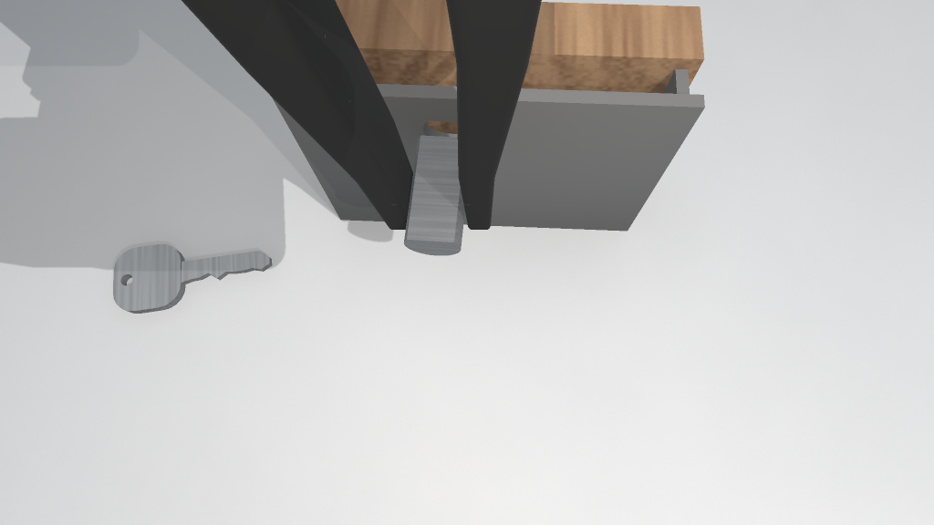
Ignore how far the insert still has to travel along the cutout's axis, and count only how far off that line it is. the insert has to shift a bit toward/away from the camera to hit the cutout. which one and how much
toward, 1 mm
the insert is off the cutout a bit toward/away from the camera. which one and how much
away, 1 mm
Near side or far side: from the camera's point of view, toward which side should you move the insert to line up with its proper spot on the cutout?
Near side
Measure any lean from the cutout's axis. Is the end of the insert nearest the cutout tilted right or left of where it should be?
right
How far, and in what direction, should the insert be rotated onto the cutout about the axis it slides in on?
3 degrees clockwise
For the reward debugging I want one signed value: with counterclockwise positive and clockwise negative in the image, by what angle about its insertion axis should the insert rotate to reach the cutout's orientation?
-3°
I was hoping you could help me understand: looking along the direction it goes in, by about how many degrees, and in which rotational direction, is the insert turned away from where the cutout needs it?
3° counterclockwise
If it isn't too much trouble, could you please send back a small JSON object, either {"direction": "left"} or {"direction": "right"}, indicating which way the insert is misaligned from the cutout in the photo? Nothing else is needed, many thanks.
{"direction": "left"}
